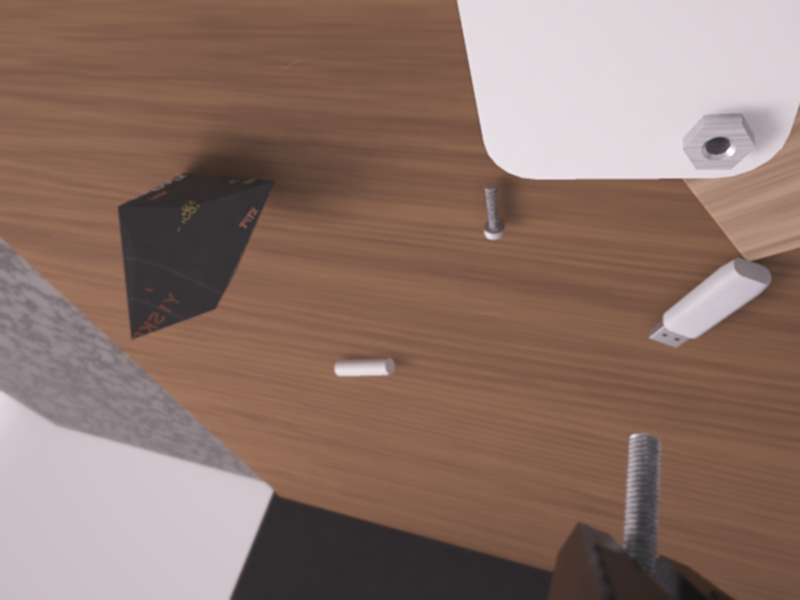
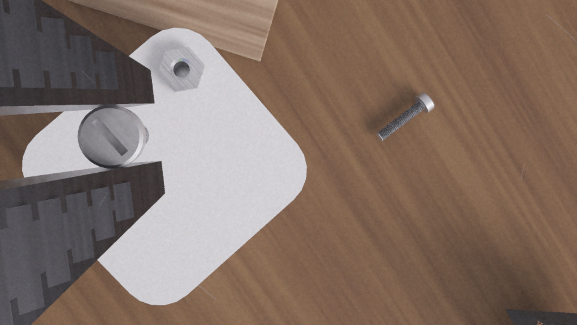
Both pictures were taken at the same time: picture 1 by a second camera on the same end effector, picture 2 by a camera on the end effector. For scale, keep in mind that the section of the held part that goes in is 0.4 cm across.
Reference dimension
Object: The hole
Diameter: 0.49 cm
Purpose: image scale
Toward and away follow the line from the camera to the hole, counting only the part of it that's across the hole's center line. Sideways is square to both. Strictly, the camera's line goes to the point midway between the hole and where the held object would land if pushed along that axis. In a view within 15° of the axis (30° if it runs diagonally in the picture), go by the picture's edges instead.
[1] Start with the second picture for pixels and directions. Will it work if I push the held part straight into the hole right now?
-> Not yet. Move the held part 3.1 mm right and 18.5 mm up in the image. Then push it straight in.
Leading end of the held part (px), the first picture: [645, 439]
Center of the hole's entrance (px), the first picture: [718, 148]
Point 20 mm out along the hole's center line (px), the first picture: [719, 215]
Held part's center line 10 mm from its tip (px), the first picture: [641, 513]
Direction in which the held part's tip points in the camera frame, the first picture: [0.27, -0.81, 0.52]
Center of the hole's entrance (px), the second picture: [181, 69]
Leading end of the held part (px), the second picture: [137, 135]
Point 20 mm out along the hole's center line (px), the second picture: [177, 61]
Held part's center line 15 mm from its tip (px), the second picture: [121, 136]
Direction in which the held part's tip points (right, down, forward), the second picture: [-0.14, -0.06, 0.99]
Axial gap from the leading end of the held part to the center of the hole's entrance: 76.3 mm
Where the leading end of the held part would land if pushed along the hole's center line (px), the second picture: [171, 131]
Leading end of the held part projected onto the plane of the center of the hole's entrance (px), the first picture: [664, 94]
